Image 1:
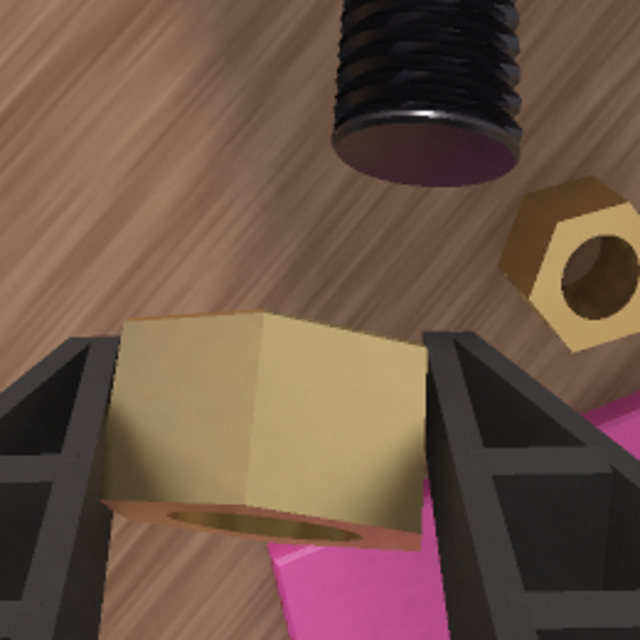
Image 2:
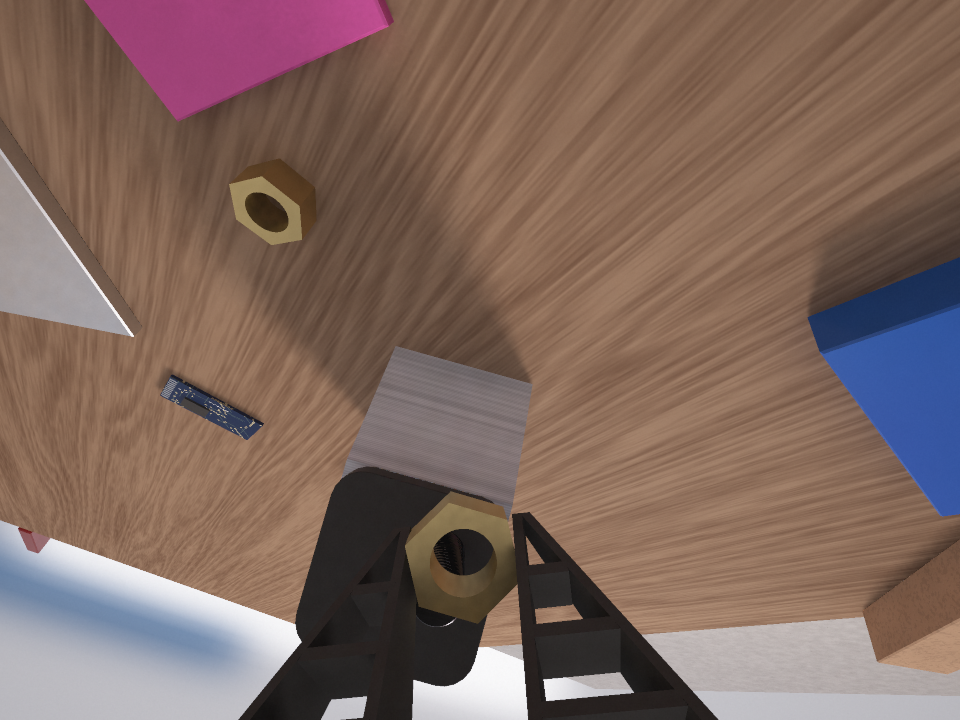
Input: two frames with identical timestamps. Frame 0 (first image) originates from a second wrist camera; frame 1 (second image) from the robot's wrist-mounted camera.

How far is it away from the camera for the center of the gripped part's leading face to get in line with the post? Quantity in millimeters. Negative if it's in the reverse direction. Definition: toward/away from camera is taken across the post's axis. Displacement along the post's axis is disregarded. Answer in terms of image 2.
15.3

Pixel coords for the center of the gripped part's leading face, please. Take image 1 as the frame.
(281, 349)

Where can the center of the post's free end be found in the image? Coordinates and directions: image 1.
(425, 157)

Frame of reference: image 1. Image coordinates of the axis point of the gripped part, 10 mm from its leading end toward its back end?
(264, 523)

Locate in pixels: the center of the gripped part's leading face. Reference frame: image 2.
(463, 544)

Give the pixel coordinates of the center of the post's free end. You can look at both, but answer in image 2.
(437, 601)

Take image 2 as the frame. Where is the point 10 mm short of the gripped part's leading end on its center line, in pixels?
(463, 562)

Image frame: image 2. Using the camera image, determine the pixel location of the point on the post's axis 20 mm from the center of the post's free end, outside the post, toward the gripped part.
(430, 650)

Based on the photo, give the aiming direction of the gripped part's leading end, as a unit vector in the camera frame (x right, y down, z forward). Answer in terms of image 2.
[-0.02, 0.05, 1.00]

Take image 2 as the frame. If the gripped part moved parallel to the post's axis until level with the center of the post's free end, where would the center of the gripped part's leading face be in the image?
(463, 531)

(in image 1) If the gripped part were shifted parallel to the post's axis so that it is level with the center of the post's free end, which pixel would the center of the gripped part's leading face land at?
(293, 214)

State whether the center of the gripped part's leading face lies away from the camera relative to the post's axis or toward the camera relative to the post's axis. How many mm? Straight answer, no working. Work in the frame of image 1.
13.6 mm away

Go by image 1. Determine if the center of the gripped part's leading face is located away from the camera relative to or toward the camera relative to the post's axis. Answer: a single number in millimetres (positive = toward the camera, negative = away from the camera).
-13.6
